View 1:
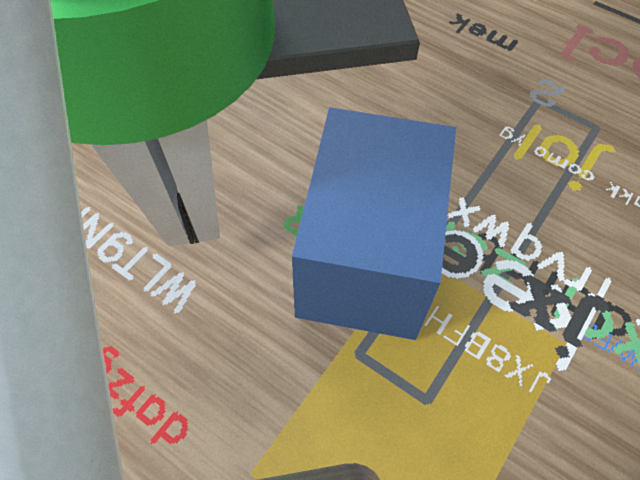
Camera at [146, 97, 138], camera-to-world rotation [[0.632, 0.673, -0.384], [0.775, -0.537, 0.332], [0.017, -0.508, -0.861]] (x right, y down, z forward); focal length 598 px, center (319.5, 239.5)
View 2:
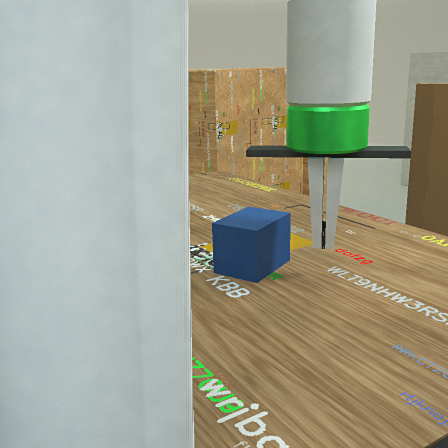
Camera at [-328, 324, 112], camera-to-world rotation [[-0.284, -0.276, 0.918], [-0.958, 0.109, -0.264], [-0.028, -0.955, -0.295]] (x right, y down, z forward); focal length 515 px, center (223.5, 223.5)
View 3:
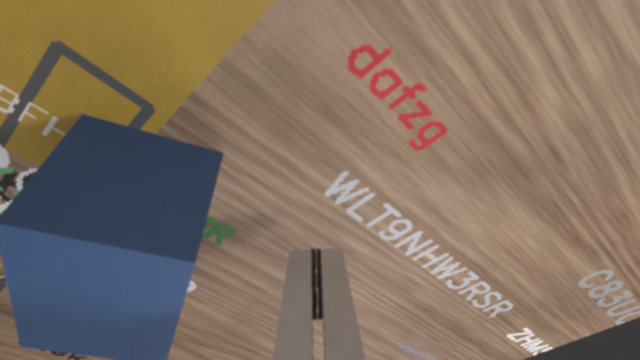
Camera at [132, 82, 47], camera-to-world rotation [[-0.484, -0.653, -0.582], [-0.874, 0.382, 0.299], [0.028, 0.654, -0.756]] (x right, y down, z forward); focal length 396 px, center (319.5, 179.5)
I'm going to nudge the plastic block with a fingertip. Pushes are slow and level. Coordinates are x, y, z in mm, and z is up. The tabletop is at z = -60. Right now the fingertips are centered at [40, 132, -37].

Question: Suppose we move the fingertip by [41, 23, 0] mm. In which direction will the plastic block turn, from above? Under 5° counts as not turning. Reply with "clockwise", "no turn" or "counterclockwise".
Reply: counterclockwise

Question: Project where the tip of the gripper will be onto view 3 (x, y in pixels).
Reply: [177, 202]
